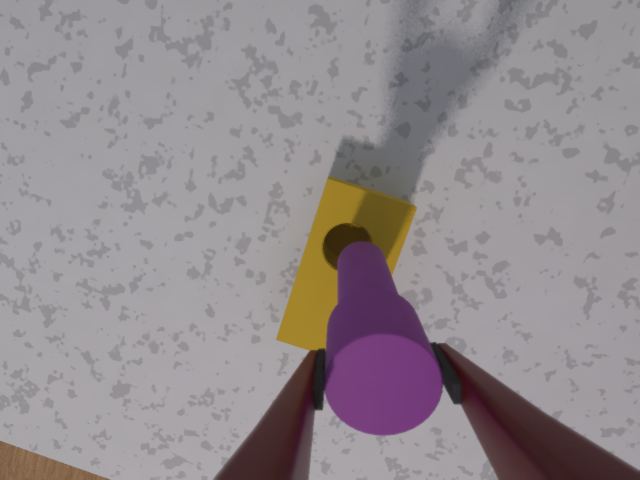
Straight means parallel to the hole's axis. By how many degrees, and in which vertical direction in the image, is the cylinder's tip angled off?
3.5° up

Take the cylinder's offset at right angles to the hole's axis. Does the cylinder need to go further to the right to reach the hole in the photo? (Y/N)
N

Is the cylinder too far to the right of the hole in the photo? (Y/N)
Y

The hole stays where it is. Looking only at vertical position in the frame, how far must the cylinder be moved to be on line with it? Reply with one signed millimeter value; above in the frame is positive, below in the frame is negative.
+8.0 mm
